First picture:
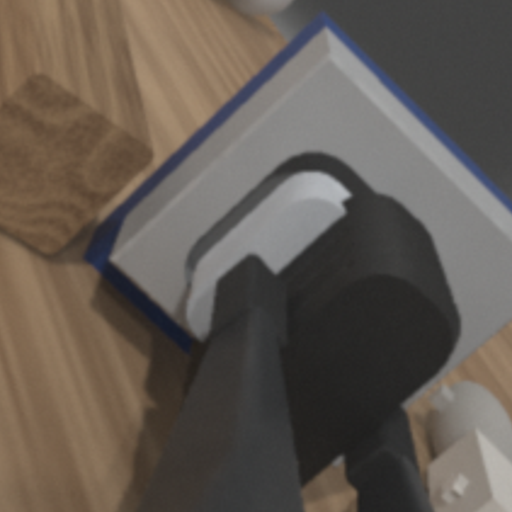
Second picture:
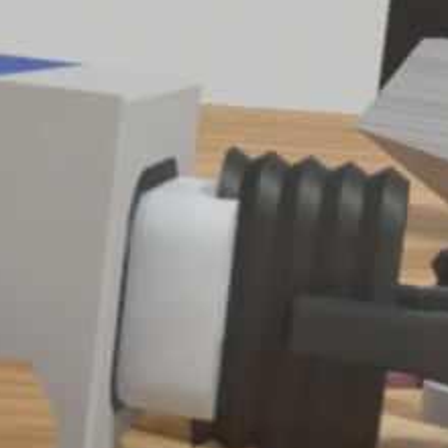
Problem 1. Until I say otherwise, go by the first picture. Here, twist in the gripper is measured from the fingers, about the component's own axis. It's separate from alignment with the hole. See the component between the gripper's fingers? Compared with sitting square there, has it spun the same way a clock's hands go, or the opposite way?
It has spun the opposite way to a clock's hands, by 3°.
